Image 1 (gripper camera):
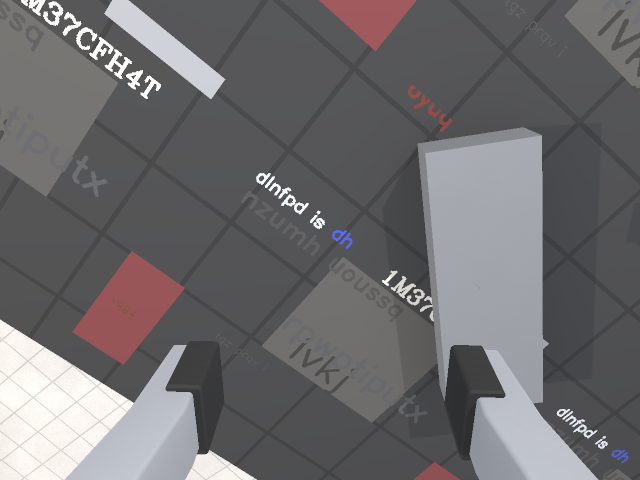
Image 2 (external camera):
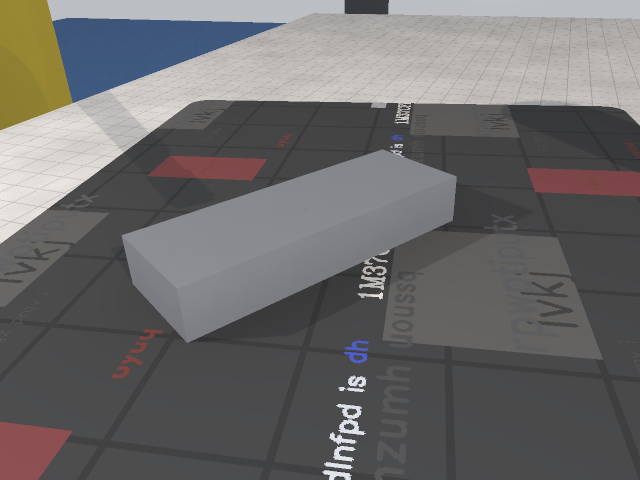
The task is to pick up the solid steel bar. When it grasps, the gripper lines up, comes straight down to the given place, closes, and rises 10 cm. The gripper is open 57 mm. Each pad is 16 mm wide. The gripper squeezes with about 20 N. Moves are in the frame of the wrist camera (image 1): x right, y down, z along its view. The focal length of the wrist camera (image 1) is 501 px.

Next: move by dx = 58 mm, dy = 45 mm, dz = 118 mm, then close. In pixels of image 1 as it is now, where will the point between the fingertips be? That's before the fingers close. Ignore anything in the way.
(446, 402)

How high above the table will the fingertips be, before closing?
13 mm

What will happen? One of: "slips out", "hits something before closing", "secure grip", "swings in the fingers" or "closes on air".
hits something before closing
